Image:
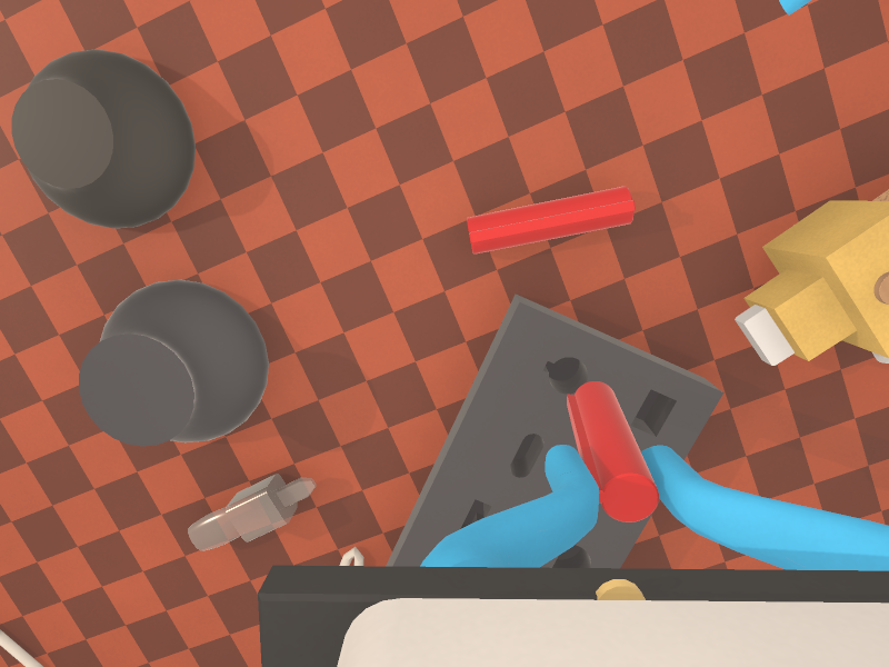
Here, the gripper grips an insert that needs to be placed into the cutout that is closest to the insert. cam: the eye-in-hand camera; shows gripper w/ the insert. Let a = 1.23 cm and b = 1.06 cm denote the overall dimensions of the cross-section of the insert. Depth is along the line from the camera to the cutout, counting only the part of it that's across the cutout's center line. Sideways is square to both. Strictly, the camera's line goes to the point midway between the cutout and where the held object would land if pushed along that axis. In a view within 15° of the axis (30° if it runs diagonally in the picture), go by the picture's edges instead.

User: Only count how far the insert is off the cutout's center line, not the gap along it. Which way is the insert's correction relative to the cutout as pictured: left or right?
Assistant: Left

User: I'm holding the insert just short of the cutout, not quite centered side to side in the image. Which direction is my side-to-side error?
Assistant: Rightward.

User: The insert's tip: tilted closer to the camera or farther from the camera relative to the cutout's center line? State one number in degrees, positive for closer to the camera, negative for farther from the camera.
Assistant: 2

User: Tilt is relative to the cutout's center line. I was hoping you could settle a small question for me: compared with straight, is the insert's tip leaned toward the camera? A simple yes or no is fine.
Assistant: Yes

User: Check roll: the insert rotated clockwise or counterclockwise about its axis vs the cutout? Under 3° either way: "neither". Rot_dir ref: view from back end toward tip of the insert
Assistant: Counterclockwise

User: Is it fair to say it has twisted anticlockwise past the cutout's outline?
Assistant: Yes

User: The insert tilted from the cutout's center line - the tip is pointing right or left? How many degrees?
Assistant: Right, 5°

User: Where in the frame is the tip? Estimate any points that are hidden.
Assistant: (594, 399)

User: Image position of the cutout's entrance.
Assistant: (568, 375)

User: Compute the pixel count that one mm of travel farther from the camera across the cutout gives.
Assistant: 3.3

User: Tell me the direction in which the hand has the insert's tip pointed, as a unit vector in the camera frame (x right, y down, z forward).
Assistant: [0.10, -0.30, 0.95]

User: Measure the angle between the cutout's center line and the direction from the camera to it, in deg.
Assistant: 20°

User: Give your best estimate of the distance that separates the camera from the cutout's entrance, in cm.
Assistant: 17.1 cm

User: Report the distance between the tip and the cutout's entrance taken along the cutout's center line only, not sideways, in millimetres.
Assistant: 15.4 mm

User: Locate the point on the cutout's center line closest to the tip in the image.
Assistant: (578, 393)
